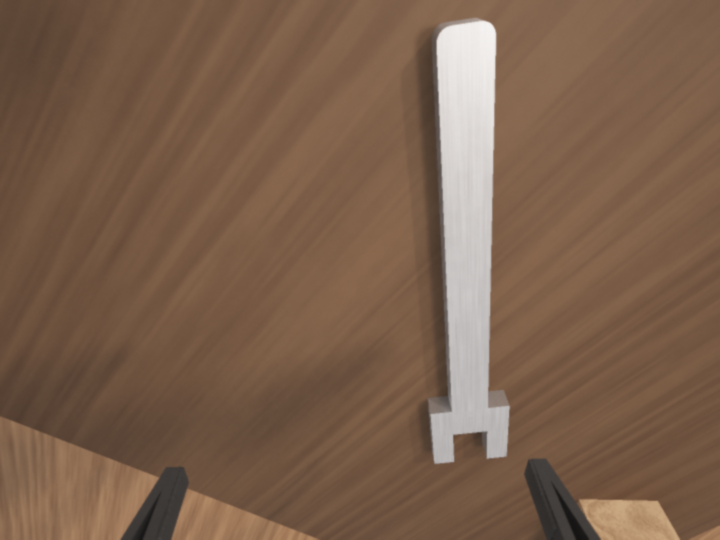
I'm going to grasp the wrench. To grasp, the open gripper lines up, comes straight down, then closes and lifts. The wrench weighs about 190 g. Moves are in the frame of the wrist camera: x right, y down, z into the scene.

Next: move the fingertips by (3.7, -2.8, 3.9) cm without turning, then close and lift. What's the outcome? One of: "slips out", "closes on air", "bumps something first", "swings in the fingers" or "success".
closes on air
